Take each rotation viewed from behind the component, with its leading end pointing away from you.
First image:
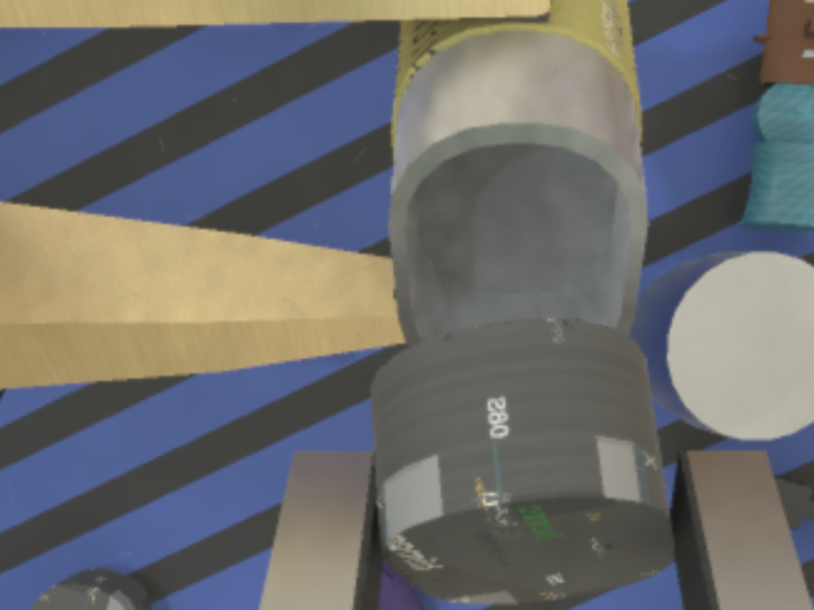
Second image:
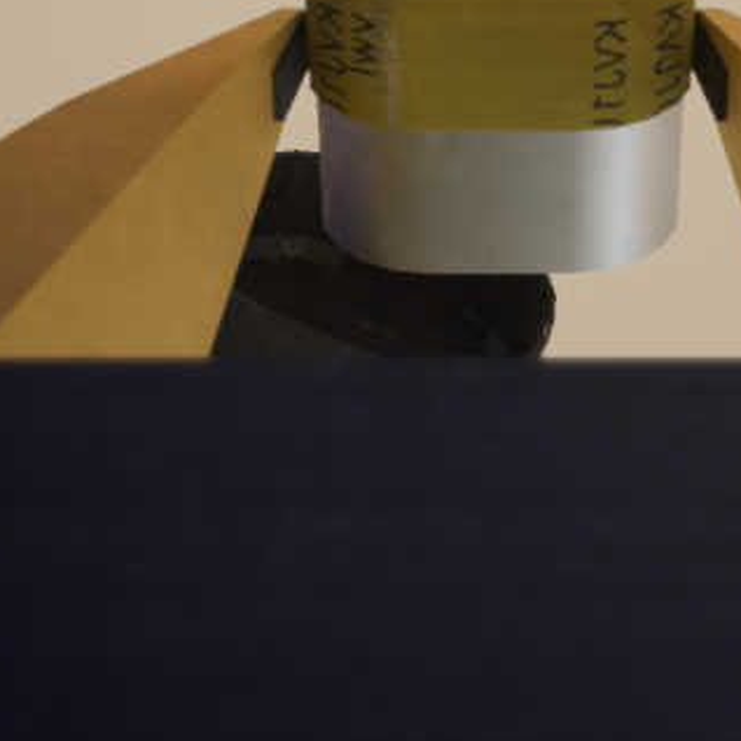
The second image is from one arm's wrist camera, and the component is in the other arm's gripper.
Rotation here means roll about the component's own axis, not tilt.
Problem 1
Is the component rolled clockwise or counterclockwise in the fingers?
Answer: Counterclockwise
